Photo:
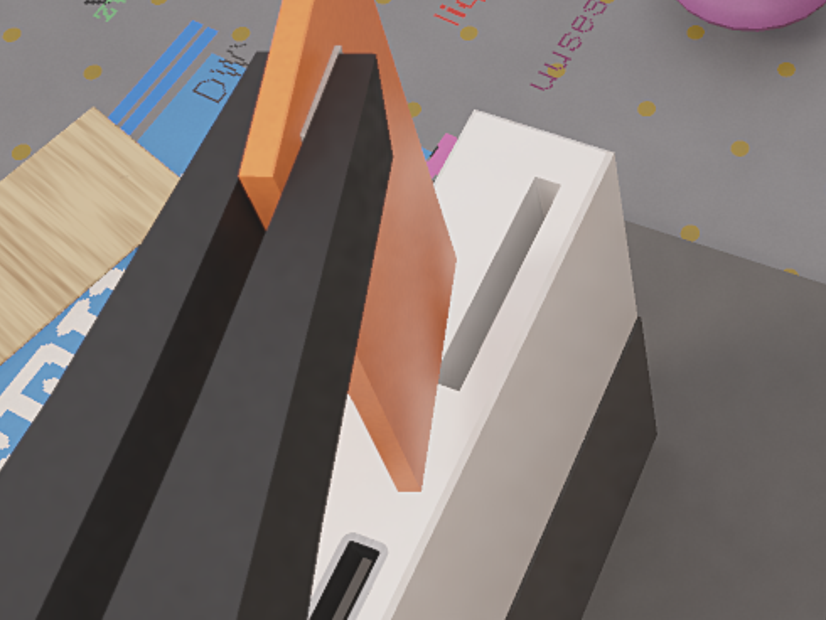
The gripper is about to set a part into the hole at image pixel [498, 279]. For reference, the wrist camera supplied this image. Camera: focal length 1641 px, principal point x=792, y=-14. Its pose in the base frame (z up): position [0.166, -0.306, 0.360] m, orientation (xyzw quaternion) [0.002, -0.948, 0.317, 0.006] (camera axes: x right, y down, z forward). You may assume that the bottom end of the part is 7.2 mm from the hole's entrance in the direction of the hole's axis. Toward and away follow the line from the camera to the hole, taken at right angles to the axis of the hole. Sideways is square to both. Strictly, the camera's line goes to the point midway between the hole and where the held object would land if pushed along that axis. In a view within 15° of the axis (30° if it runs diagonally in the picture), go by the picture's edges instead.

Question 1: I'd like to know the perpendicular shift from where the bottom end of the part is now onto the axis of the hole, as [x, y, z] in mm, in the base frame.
[-7.0, -17.9, 0.0]

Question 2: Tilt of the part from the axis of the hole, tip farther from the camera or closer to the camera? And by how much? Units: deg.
0.0 degrees

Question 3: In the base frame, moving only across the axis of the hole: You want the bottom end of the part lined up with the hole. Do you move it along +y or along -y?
-y

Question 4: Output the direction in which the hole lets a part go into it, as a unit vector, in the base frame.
[0.00, 0.00, -1.00]

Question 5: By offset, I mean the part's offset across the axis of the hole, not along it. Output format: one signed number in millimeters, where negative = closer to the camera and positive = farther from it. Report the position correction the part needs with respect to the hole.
13.7

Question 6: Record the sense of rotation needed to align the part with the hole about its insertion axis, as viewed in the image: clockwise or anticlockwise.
clockwise

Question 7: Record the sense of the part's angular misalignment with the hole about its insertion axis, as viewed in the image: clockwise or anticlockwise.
anticlockwise

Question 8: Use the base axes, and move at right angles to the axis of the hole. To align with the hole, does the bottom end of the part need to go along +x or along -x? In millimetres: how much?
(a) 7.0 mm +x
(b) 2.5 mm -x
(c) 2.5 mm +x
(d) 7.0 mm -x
d
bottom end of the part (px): x=429, y=370
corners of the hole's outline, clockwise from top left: x=535, y=176, x=561, y=184, x=459, y=391, x=430, y=381
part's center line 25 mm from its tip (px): x=397, y=290
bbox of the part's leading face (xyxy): [398, 258, 457, 492]
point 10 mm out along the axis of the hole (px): x=490, y=248
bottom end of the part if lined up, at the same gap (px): x=492, y=257
